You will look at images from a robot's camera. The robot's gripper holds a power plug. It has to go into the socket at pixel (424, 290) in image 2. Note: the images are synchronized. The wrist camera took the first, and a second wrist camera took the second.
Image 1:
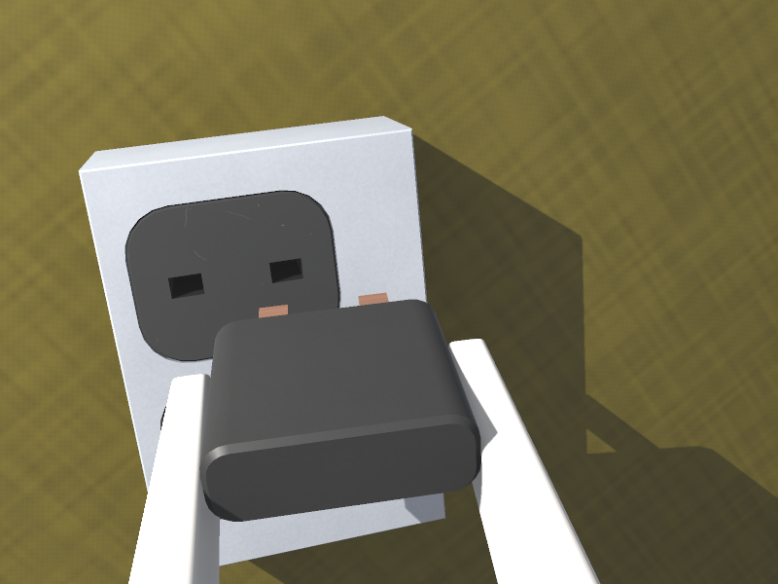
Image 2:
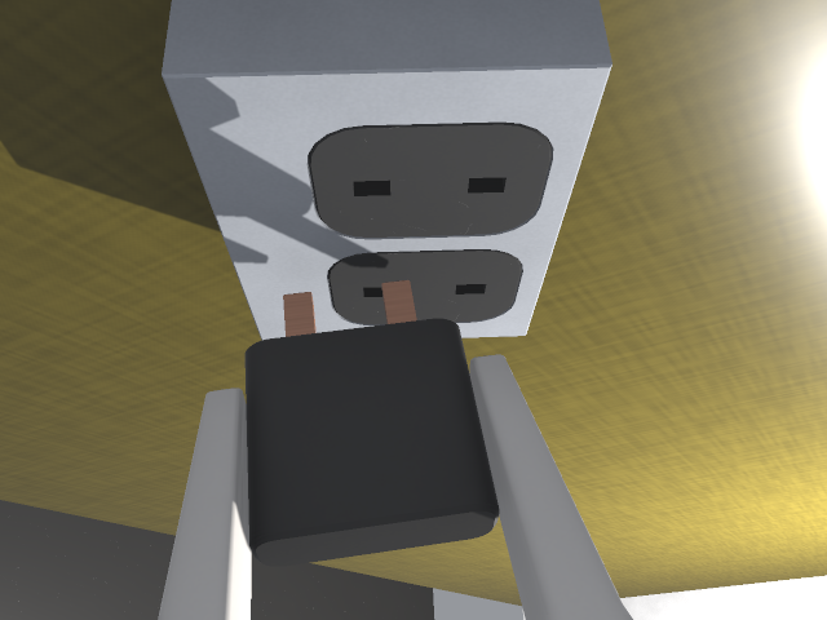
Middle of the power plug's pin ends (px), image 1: (323, 307)
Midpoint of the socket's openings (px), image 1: (237, 278)
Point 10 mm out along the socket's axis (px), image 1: (239, 291)
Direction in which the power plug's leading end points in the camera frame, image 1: [-0.13, -0.45, 0.89]
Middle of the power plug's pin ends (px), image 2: (347, 291)
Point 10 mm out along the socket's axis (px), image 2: (426, 328)
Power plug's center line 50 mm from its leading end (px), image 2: (372, 499)
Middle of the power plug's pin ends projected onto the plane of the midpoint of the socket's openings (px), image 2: (347, 275)
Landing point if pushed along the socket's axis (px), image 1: (321, 301)
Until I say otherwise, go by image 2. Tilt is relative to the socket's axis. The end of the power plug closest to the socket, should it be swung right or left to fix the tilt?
It should be swung right.
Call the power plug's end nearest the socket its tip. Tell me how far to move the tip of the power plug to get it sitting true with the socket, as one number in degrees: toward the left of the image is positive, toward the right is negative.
-6°
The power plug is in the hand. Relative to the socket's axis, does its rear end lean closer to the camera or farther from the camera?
Closer
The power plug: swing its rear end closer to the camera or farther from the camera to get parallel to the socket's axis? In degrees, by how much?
Farther, 9°
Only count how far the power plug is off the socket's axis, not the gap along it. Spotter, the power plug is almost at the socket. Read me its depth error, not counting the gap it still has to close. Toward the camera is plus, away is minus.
+8.4 mm
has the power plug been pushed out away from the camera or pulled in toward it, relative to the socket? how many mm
pulled in toward the camera, 8.4 mm
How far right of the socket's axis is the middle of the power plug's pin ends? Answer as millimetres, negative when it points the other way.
-17.9
